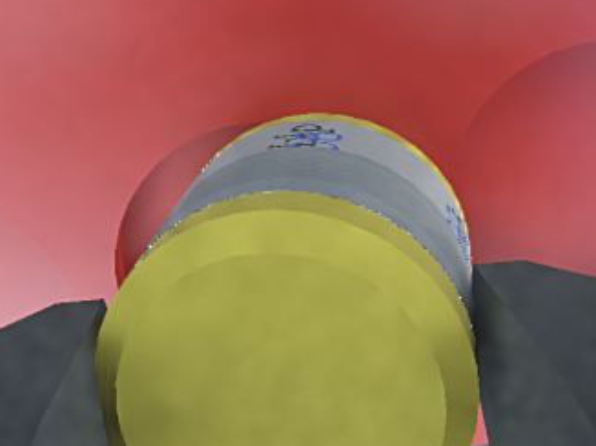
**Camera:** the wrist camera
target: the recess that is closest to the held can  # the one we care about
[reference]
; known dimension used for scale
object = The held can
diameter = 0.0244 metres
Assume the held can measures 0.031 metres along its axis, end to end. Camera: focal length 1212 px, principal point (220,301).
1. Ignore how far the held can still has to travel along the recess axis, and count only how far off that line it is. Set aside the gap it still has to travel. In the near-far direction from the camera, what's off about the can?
It's too near the camera.
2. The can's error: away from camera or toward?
Toward the camera.
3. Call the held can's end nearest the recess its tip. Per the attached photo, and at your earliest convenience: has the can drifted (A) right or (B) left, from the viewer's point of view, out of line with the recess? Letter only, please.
A
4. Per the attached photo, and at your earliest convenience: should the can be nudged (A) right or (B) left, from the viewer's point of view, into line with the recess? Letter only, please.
B
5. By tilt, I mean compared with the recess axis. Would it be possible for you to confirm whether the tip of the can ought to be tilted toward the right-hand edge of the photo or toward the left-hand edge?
It ought to be tilted toward the left-hand edge.
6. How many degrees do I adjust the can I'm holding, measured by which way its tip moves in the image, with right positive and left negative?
-8°
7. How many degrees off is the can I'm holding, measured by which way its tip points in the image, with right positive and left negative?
8°
